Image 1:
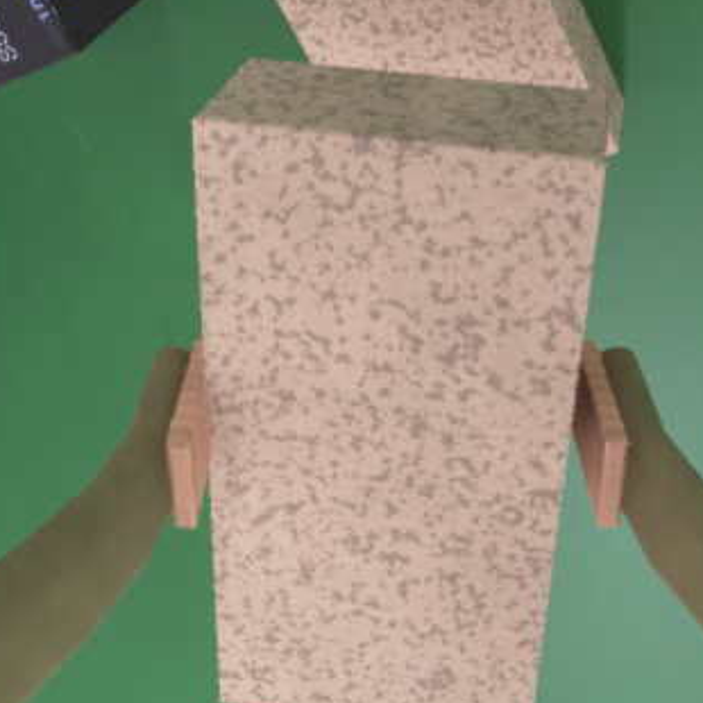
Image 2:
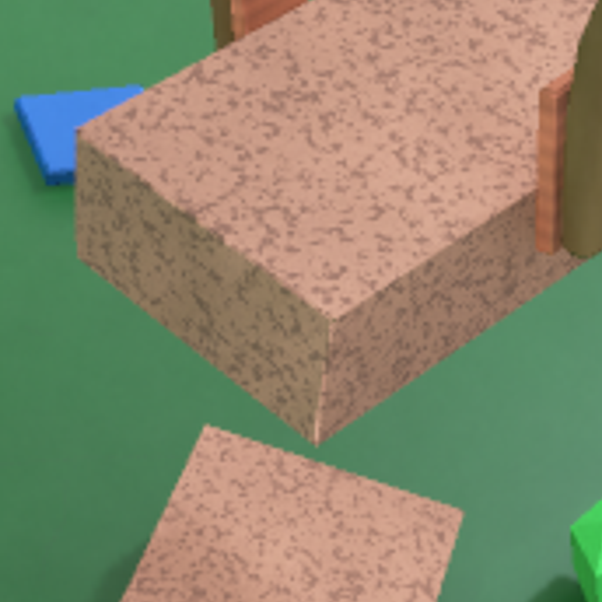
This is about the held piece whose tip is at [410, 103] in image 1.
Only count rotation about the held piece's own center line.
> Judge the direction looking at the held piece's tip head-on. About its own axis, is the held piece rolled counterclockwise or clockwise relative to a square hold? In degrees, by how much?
10.9 deg clockwise
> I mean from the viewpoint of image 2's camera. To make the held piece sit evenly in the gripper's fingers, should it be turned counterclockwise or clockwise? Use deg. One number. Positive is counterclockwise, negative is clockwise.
10.9
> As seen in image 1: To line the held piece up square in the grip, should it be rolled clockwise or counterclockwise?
counterclockwise
